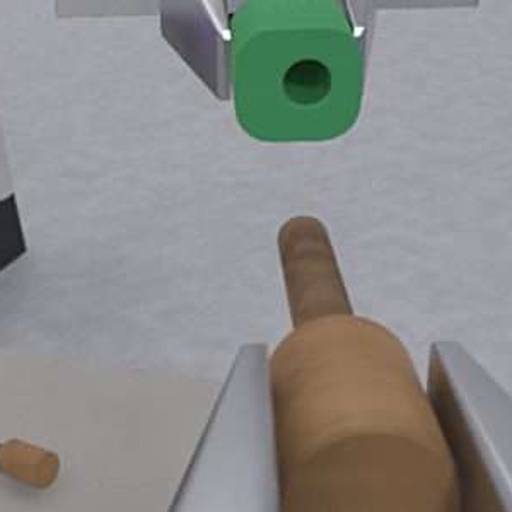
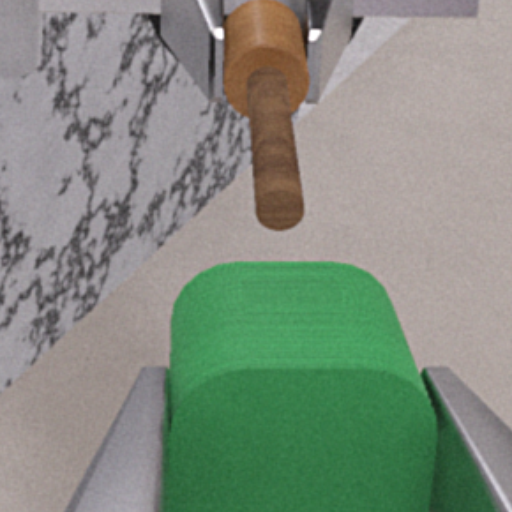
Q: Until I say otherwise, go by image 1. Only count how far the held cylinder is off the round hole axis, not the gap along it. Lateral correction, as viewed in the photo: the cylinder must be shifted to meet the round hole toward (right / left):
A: Right
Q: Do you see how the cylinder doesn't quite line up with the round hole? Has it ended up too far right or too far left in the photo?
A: It's ended up too far left.
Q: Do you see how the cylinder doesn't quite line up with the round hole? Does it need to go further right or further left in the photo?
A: It needs to go further right.
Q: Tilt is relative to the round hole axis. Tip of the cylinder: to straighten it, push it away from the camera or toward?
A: Toward
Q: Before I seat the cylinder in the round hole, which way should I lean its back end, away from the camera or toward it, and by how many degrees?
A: Away from the camera, by 9.5 degrees.
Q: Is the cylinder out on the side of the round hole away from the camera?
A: Yes
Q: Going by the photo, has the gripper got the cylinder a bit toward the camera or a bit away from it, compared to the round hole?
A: A bit away from the camera, 3.7 mm.
